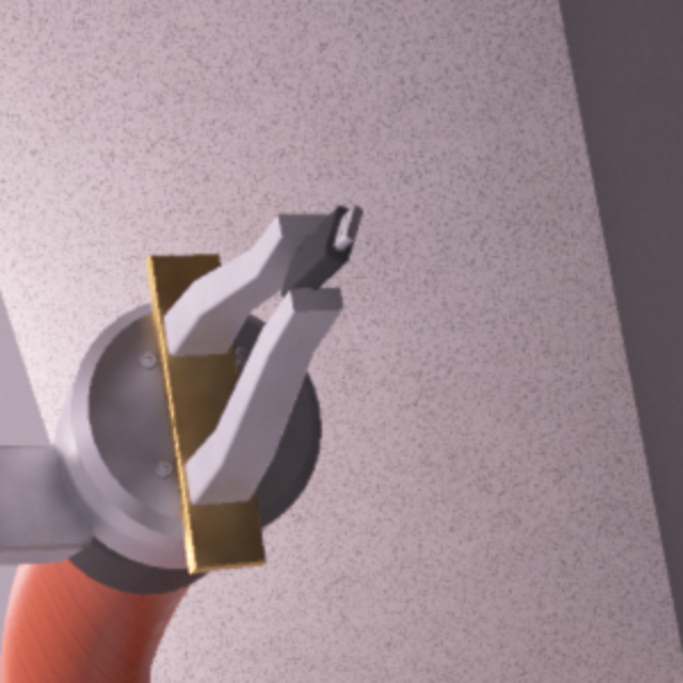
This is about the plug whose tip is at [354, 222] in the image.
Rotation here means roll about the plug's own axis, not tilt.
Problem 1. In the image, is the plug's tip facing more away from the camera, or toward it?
Toward

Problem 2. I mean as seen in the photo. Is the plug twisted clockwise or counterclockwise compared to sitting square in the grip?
Clockwise

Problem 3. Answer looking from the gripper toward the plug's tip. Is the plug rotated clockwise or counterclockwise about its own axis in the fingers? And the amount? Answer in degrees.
Counterclockwise, 24°
